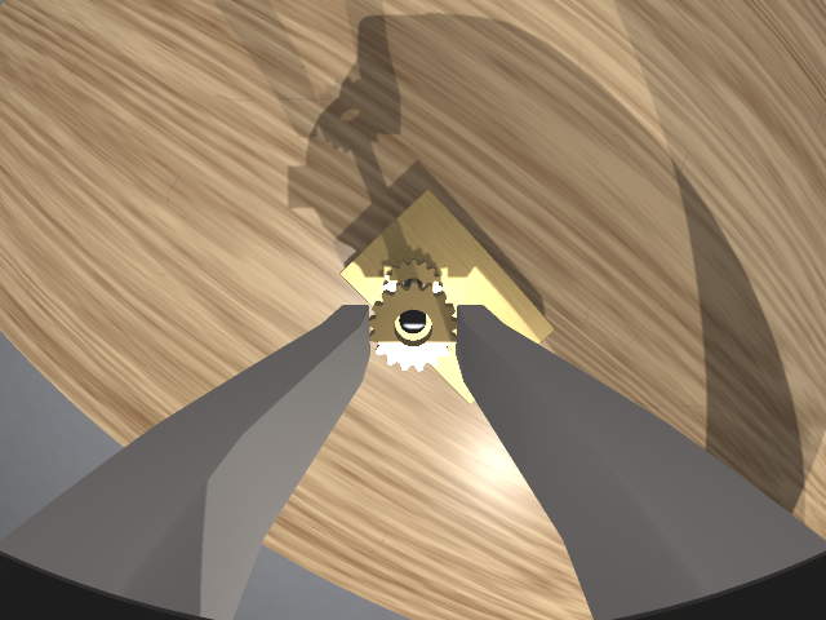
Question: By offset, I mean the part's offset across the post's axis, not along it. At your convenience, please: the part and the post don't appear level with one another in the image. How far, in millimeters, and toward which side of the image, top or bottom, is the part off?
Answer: Toward the top, 0.7 mm
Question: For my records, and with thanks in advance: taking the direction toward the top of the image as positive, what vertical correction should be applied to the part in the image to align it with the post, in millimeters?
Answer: -0.7 mm
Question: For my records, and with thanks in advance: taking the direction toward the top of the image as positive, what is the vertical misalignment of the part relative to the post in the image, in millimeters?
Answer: +0.7 mm
